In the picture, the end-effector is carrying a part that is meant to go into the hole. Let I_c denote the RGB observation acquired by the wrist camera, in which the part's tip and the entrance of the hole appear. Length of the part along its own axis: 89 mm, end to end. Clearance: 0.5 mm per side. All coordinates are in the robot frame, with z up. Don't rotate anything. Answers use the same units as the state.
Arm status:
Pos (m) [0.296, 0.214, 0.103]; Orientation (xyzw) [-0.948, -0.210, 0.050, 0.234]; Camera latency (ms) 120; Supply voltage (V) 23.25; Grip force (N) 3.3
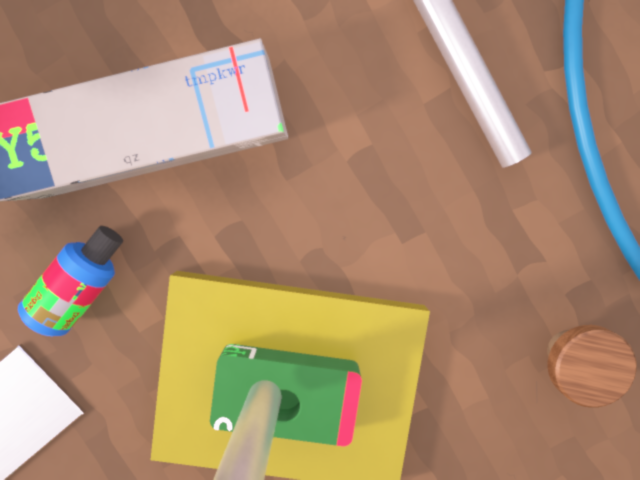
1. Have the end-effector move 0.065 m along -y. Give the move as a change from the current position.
[0.000, -0.065, 0.000]

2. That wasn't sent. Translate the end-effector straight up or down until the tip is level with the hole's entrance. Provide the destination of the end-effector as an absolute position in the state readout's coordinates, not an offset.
[0.296, 0.214, 0.093]

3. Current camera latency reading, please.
120 ms
